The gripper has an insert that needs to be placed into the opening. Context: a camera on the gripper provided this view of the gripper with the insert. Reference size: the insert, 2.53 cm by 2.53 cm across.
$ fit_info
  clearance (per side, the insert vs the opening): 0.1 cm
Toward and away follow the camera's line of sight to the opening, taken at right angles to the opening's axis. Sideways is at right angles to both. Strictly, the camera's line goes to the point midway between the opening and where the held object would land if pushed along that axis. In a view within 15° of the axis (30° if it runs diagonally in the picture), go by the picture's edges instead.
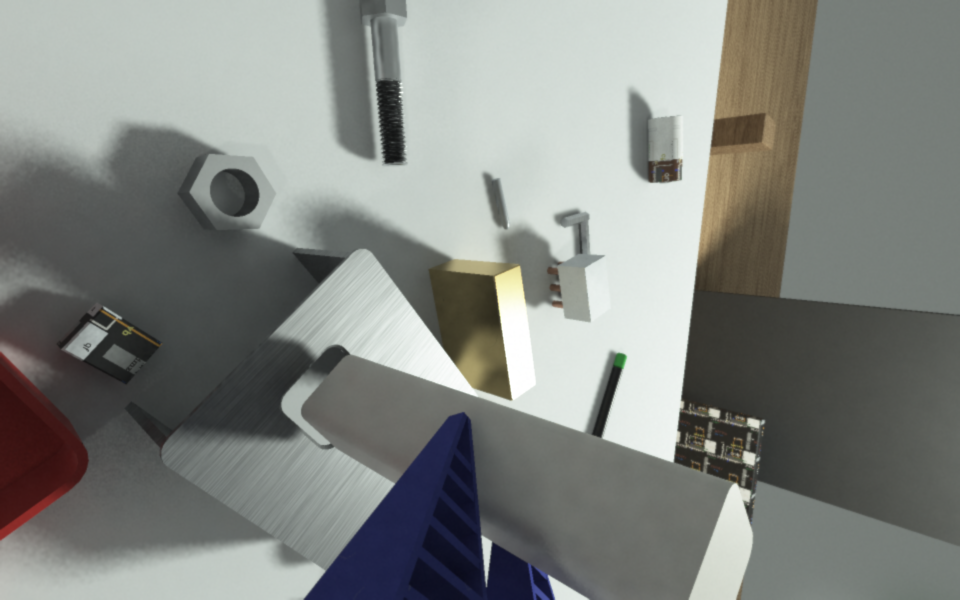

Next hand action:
It's lined up and straight, so push it straight in.
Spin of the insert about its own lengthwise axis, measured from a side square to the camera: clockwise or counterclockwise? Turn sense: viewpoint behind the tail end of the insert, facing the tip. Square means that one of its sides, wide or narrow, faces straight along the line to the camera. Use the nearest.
clockwise
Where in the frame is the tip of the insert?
[347, 403]
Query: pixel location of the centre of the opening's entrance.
[331, 397]
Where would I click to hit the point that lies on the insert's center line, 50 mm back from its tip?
[449, 450]
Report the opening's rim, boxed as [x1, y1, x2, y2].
[276, 341, 379, 452]
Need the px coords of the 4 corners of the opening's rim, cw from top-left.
[335, 341], [379, 389], [328, 452], [276, 406]
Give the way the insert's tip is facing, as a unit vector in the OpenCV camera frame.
[-0.72, -0.11, 0.69]
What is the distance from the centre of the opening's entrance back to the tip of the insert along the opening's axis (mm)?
9 mm
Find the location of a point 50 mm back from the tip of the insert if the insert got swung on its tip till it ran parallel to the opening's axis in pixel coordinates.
[449, 450]
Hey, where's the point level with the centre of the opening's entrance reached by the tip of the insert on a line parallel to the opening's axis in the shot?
[333, 396]
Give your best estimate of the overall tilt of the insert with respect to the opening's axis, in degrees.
0.1°
